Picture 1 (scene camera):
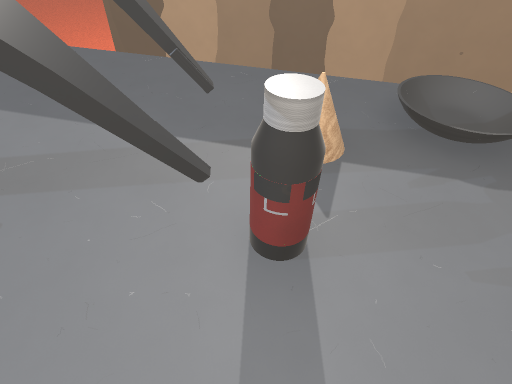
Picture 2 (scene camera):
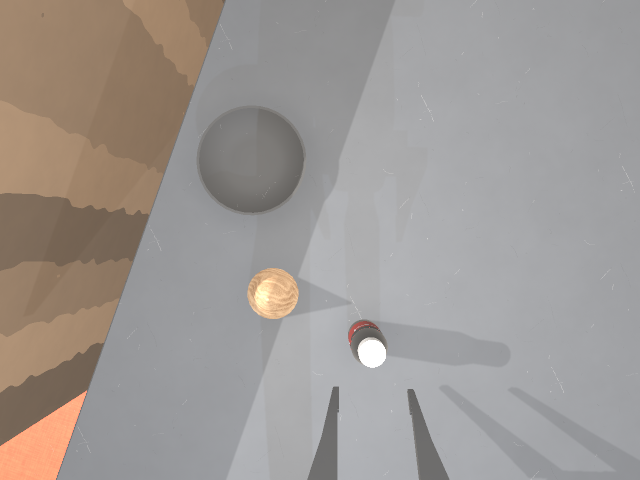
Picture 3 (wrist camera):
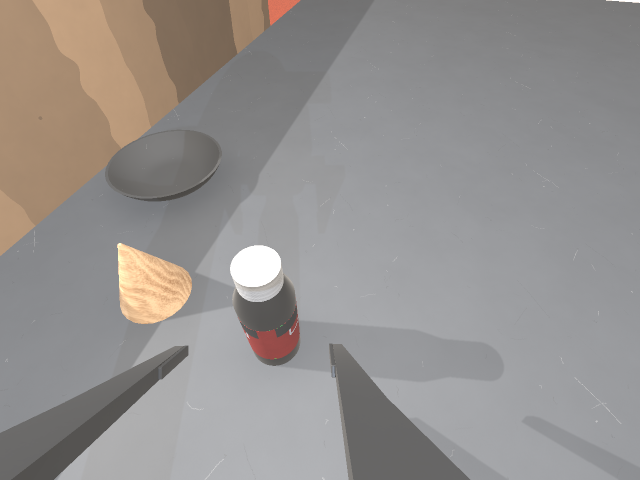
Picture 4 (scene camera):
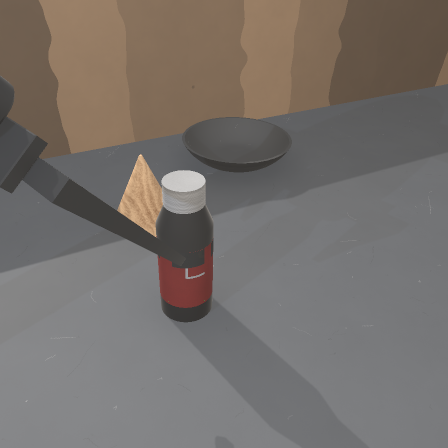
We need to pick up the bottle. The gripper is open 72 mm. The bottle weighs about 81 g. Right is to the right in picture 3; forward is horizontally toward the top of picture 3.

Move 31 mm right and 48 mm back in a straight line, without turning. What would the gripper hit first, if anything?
Nothing
